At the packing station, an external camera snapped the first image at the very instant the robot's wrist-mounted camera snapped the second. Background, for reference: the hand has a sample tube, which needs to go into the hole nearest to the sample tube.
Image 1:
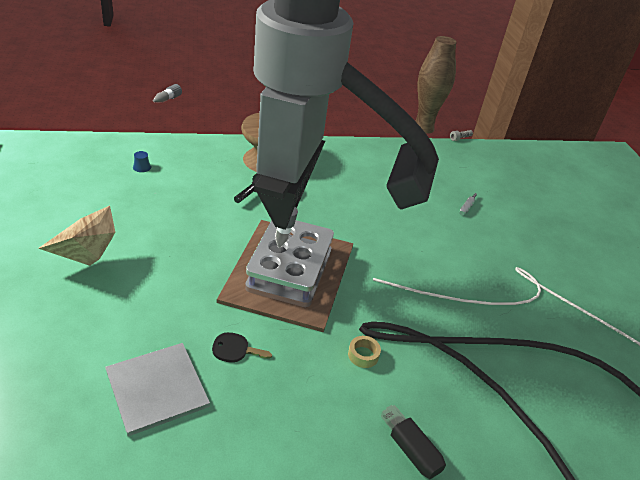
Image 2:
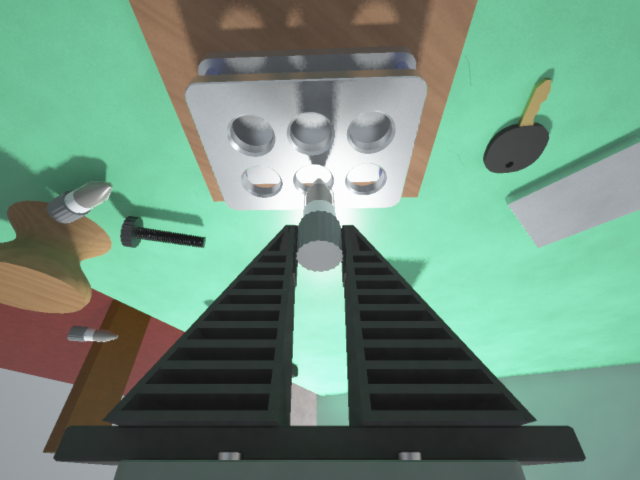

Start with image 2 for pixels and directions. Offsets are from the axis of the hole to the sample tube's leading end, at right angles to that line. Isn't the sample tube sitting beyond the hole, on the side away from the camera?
No
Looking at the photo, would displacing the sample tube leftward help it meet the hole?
Yes
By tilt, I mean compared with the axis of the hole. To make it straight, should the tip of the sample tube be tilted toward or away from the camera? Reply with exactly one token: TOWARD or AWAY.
TOWARD
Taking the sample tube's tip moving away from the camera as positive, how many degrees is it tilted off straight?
7°
